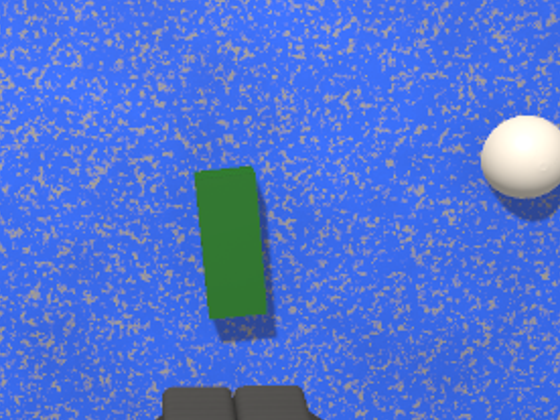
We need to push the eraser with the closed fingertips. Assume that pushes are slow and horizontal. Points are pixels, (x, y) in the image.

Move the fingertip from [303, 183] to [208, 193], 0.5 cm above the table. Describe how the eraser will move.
It slides, and turns counterclockwise by about 50° (seen from above).
